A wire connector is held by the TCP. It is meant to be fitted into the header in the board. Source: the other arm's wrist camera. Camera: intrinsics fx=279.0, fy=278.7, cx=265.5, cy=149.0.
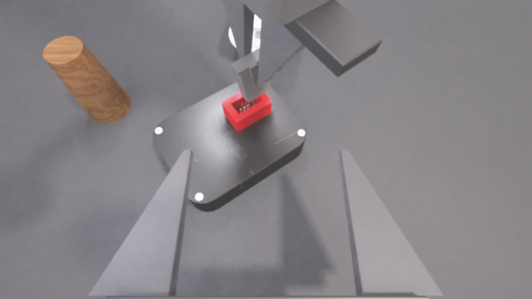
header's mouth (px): [246, 102]
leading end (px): [256, 92]
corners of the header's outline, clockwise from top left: [230, 103], [254, 90], [262, 100], [238, 113]
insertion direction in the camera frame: [-0.02, 0.44, 0.90]
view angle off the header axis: 36°
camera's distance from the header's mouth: 15.9 cm
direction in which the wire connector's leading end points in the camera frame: [0.13, 0.50, 0.86]
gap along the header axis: 1 mm
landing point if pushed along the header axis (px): [256, 93]

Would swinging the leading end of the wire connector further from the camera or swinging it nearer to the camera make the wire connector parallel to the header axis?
further

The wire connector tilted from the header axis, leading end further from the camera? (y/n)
no

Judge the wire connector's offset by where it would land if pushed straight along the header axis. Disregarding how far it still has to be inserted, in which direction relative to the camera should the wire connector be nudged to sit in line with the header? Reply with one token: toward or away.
toward

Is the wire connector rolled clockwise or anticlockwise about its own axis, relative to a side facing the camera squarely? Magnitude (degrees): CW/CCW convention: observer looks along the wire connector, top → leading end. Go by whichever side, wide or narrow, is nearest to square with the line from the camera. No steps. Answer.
22° anticlockwise

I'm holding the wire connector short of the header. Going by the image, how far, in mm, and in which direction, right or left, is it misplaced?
6 mm, right
